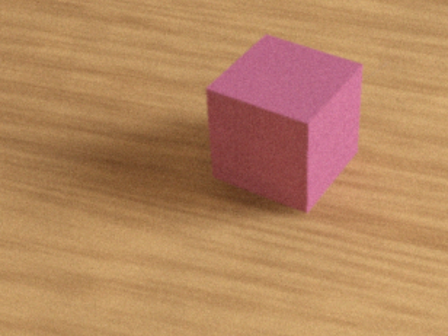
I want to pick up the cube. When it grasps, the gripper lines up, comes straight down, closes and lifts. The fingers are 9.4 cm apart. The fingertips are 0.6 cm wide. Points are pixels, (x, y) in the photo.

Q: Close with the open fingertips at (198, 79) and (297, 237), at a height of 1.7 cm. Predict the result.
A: It slips out as the fingers close.
